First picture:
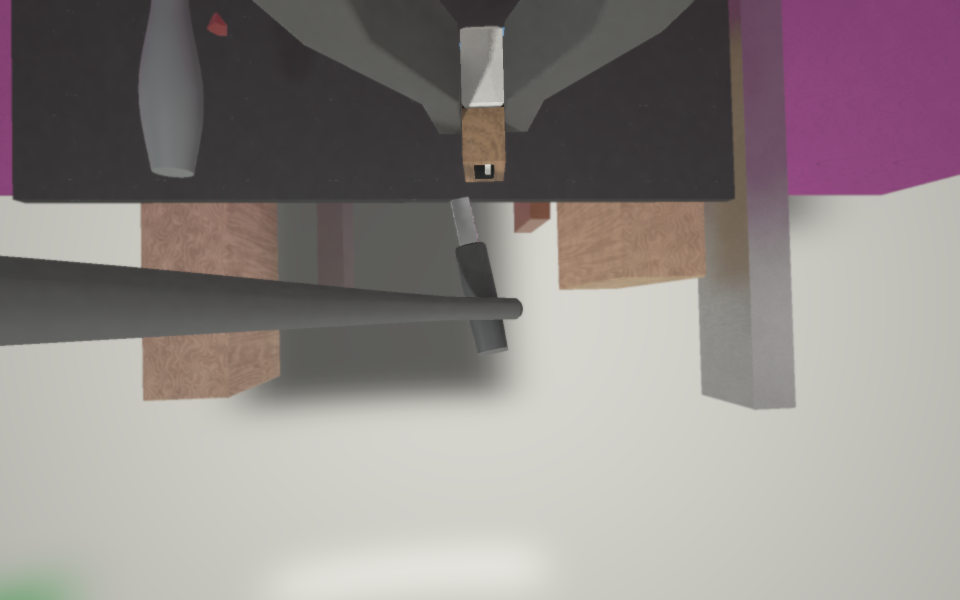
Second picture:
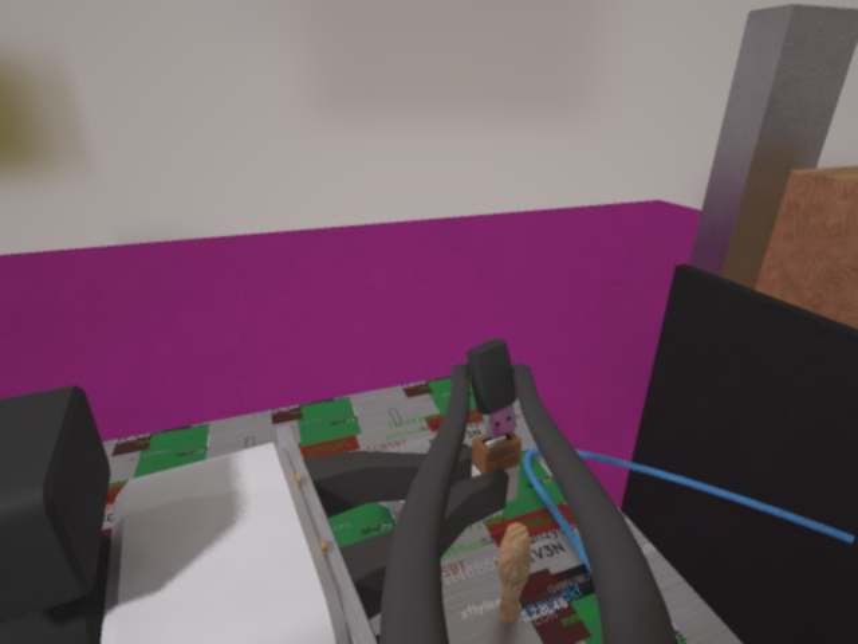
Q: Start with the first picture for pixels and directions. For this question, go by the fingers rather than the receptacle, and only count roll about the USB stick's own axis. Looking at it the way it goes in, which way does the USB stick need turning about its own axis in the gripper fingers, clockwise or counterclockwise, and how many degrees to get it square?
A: 31° clockwise
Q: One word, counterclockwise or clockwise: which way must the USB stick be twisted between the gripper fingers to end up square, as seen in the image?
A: clockwise
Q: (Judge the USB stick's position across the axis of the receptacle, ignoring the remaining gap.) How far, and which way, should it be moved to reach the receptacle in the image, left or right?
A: 5.9 mm right
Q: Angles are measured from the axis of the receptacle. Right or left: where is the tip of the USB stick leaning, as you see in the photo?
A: left
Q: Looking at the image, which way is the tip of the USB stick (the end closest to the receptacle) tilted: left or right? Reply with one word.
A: left
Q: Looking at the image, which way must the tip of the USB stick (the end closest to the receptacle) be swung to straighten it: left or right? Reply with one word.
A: right
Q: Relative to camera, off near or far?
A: Near
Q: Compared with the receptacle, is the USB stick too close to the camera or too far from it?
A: Too close
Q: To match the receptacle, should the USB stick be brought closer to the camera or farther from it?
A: Farther
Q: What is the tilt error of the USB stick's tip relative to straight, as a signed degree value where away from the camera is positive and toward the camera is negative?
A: +7°
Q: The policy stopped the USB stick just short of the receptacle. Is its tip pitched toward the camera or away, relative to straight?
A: Its tip is pitched away from the camera.
